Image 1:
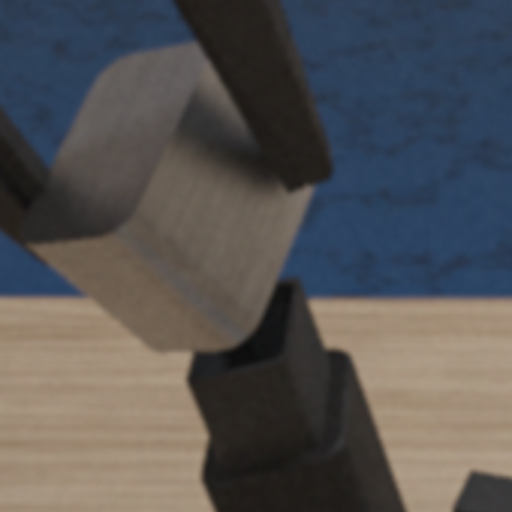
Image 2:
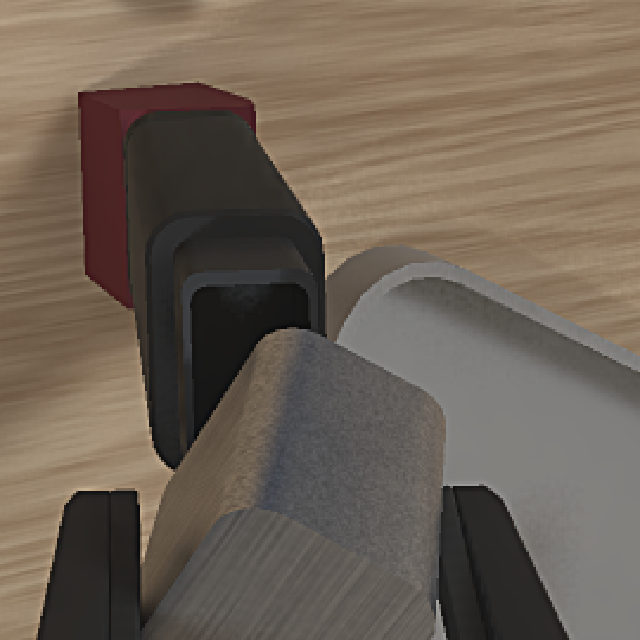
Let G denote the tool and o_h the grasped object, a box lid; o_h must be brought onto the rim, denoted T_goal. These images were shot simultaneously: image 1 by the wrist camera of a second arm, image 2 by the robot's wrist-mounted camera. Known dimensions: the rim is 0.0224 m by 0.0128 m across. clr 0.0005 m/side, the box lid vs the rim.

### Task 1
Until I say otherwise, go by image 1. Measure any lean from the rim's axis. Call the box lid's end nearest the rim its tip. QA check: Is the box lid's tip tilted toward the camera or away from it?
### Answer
The tip is tilted 14° away from the camera.
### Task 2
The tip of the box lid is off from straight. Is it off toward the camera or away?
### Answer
away
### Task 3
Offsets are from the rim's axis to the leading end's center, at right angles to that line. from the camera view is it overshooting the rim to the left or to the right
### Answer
to the right
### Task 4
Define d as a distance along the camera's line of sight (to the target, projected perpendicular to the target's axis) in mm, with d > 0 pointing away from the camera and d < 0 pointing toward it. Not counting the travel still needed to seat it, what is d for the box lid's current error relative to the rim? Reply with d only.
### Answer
-3.6
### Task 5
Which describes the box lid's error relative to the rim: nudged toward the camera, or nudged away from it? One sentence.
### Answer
It's nudged toward the camera.
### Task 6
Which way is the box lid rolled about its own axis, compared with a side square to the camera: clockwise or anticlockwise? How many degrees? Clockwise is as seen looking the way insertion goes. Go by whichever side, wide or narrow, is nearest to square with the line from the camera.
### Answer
35 deg anticlockwise
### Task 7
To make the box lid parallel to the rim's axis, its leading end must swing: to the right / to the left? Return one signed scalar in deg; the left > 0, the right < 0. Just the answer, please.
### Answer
20
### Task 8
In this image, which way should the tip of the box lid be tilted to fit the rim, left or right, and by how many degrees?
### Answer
Left, 20 degrees
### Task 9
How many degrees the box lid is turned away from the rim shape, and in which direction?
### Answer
28° clockwise
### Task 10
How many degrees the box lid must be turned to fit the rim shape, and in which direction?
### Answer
28° counterclockwise
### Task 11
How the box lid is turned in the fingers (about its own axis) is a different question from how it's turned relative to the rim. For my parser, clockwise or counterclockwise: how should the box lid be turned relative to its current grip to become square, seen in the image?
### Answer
counterclockwise
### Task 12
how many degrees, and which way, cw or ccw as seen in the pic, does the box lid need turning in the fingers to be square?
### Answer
27° ccw
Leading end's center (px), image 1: [233, 256]
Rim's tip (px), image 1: [245, 327]
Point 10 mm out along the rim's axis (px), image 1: [217, 257]
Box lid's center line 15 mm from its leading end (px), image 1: [153, 178]
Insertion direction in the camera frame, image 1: [0.24, 0.85, 0.47]
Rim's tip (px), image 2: [252, 386]
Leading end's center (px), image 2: [298, 463]
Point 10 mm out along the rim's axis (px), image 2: [265, 426]
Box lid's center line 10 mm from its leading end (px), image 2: [283, 547]
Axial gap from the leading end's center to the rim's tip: 10.9 mm
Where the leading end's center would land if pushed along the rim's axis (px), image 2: [280, 417]
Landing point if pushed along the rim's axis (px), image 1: [263, 334]
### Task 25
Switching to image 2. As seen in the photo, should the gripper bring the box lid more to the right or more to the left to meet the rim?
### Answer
It should bring it more to the left.
